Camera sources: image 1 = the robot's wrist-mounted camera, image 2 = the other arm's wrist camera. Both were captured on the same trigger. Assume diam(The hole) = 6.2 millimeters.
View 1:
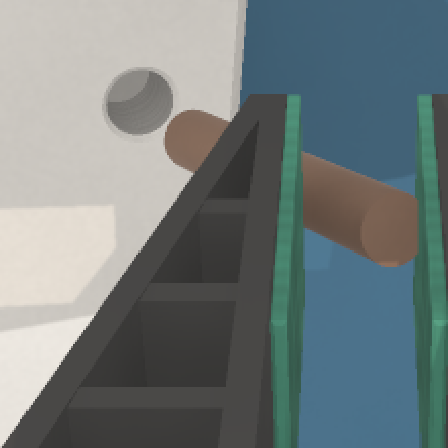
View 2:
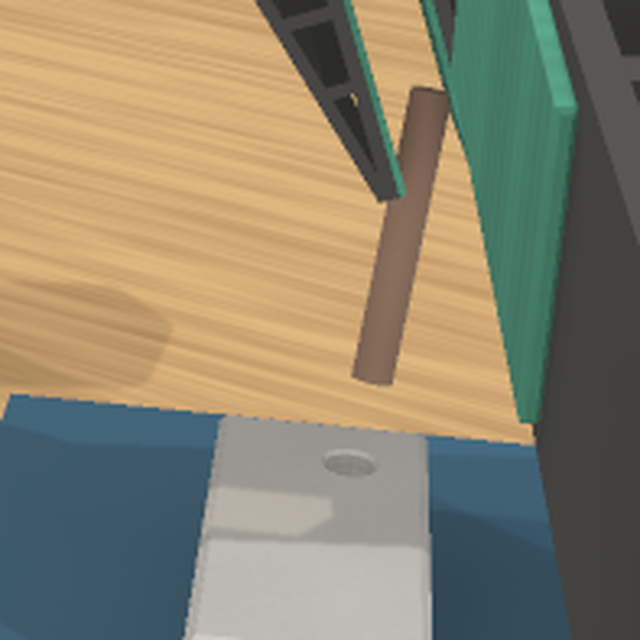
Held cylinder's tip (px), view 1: [192, 139]
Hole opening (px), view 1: [141, 104]
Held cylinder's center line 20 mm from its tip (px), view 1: [291, 183]
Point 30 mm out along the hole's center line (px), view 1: [234, 235]
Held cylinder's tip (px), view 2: [372, 379]
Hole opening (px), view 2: [350, 462]
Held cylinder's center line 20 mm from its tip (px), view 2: [404, 220]
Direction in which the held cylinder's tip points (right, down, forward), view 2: [-0.19, 0.98, 0.12]
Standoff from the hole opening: 11 mm
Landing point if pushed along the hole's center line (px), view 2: [364, 461]
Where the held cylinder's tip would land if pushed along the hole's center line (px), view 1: [160, 96]

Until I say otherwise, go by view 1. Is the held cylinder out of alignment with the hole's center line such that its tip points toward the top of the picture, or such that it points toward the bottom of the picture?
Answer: Down

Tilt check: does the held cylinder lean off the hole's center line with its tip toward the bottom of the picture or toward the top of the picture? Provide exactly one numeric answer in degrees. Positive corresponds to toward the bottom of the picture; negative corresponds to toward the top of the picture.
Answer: 10

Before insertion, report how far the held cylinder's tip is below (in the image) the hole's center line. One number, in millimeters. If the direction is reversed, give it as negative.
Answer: -1

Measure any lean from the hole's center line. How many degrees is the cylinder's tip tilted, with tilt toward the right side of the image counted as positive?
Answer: -7°

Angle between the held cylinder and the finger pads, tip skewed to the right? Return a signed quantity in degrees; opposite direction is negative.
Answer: -27
